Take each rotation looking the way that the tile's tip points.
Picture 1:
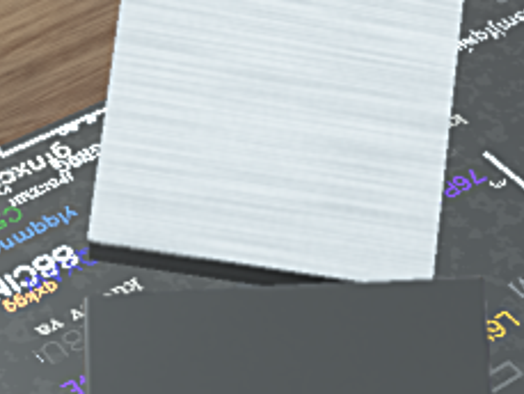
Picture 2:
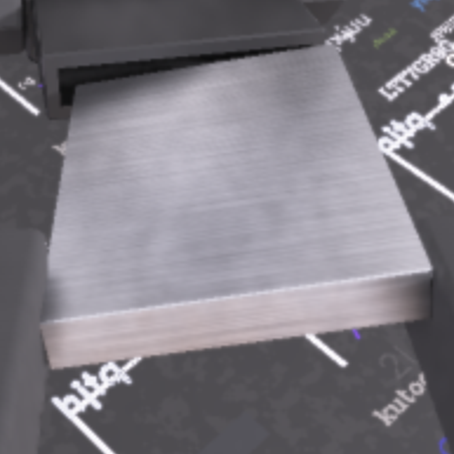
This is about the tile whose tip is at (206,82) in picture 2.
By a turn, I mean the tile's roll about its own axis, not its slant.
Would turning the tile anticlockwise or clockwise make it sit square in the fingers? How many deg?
8° clockwise

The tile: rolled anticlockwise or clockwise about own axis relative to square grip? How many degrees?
8° anticlockwise

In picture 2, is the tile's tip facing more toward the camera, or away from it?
away
